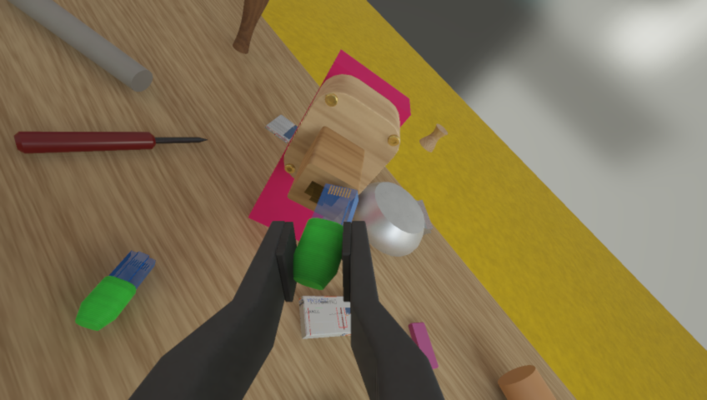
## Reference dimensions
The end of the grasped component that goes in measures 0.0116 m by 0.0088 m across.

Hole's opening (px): (322, 194)
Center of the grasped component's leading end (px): (342, 191)
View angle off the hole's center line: 43°
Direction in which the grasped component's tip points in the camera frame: [0.28, -0.82, 0.49]
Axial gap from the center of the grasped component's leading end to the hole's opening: 3.8 mm
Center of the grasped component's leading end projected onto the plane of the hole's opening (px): (344, 184)
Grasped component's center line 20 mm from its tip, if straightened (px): (333, 234)
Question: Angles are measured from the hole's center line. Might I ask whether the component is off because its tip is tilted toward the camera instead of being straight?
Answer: Yes
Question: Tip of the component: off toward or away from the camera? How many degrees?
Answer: Toward, 18°
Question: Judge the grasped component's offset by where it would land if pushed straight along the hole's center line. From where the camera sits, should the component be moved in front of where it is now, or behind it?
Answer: behind
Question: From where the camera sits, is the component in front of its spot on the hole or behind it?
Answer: in front
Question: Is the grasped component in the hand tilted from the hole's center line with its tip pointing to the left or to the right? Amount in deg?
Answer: 6° right
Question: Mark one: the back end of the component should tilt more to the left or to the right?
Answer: right
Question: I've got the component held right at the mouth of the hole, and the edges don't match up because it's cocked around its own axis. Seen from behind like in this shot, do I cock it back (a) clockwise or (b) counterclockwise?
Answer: a
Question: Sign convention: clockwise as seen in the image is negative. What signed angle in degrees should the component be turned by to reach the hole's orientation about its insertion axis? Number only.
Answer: -33
